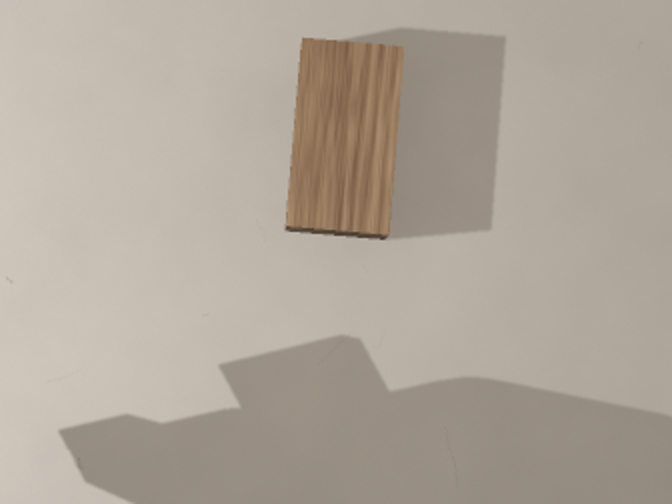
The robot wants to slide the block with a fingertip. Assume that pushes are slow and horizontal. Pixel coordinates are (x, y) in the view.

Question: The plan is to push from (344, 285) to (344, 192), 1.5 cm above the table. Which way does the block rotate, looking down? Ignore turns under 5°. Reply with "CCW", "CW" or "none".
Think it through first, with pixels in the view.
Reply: In the view, it goes mostly up.
The center of mass is at (344, 139).
The push's line passes through the center of mass.
Pushing up, through the center of mass, slides it with almost no turn.
Answer: none
